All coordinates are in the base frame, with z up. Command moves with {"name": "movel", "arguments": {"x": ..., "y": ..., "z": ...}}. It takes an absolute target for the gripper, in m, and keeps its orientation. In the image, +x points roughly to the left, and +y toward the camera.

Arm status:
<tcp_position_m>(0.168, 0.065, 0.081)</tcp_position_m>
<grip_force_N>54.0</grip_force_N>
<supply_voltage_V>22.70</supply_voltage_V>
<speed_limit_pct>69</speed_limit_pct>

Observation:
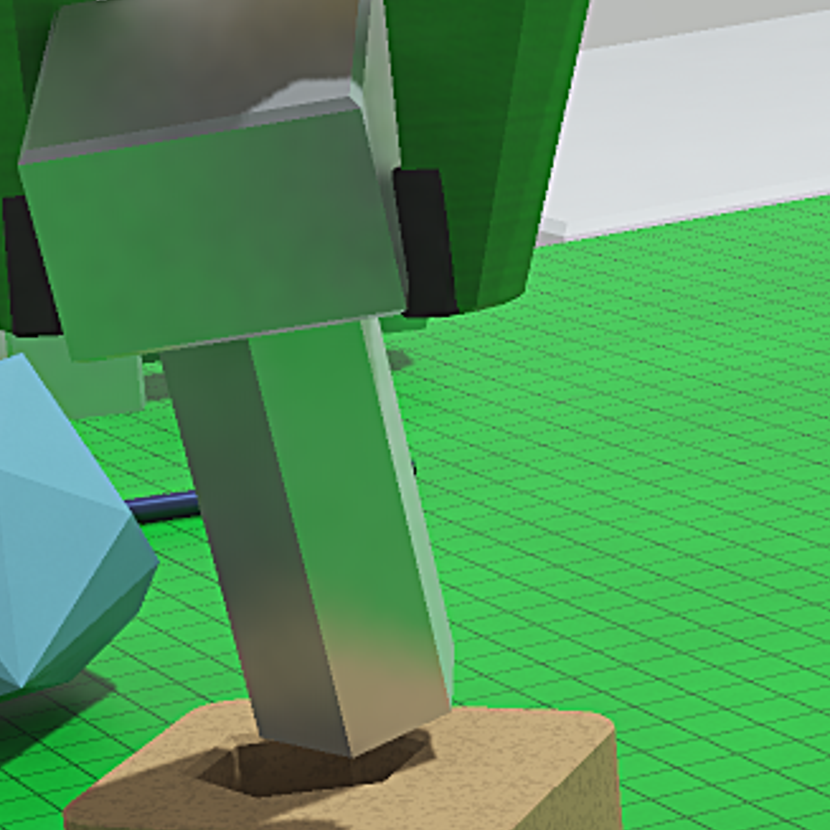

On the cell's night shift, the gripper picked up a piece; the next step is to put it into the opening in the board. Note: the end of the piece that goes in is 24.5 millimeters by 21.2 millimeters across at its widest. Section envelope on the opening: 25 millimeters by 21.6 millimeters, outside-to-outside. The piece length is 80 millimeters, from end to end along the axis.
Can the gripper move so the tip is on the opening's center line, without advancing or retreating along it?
{"name": "movel", "arguments": {"x": 0.175, "y": 0.068, "z": 0.081}}
